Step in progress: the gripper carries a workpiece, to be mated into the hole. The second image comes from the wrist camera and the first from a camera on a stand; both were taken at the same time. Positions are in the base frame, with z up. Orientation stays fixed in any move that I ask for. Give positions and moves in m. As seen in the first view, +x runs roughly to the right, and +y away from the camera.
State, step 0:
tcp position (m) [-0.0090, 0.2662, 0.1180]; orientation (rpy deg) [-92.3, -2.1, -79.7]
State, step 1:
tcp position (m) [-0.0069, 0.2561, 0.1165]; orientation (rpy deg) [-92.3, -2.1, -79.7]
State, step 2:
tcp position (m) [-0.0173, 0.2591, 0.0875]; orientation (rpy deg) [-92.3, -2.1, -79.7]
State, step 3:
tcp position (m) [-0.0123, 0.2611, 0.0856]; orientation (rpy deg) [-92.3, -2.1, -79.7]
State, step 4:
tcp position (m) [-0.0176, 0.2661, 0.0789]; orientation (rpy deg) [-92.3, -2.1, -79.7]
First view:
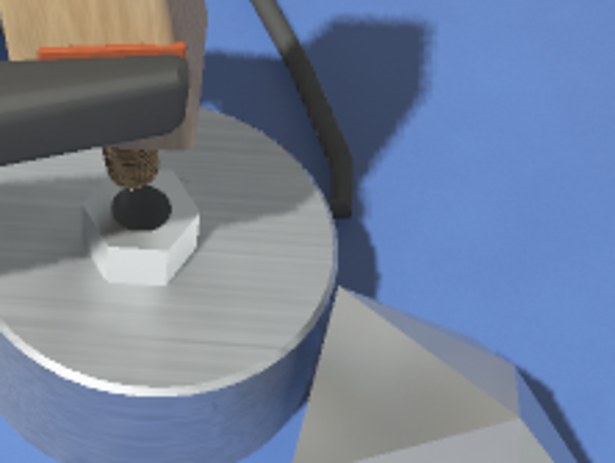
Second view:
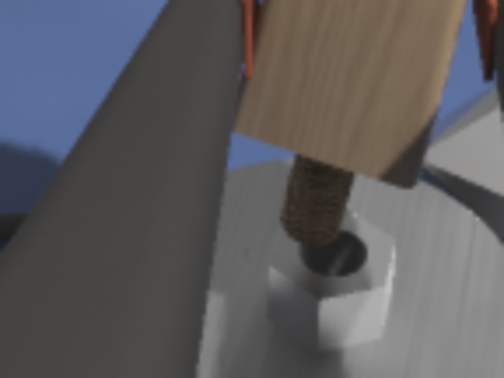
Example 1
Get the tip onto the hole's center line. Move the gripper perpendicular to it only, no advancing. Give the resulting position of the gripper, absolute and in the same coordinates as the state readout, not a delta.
[-0.0160, 0.2630, 0.0789]
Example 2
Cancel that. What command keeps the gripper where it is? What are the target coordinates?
[-0.0176, 0.2661, 0.0789]
